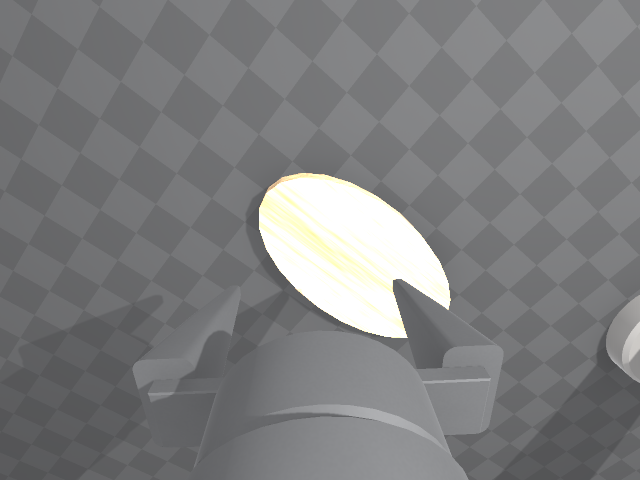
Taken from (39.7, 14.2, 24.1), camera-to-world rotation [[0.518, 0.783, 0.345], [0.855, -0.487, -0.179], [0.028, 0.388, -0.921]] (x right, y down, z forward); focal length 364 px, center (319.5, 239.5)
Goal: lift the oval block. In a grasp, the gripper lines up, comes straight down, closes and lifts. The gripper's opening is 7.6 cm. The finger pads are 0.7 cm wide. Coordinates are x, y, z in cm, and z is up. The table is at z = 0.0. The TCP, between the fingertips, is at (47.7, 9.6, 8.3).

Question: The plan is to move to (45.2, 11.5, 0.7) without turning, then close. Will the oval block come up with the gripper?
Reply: No
